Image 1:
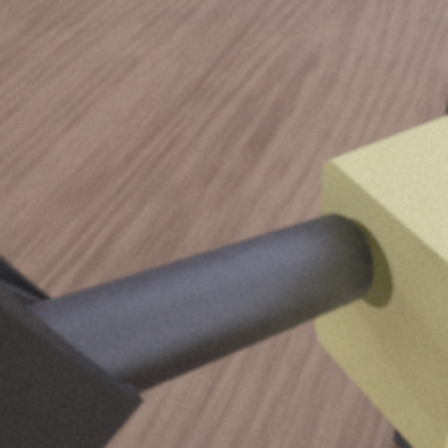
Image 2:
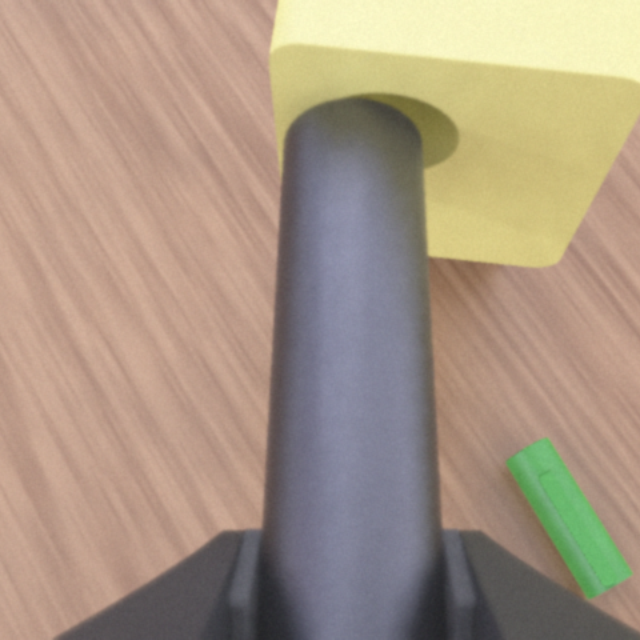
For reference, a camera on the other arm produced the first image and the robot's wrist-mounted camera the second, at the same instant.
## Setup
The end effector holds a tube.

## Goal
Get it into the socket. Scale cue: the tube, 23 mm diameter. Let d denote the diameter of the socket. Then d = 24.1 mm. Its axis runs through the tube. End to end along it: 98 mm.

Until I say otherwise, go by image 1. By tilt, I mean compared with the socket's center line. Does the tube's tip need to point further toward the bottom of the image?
No
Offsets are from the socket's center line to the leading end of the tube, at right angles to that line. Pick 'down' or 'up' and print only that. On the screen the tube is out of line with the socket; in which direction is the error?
up
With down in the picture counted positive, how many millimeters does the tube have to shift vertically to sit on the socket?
3.5 mm
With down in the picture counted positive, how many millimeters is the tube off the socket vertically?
-3.5 mm
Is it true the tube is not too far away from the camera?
No
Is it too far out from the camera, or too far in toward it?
Too far out from the camera, 3.9 mm.
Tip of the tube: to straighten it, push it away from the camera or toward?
Toward
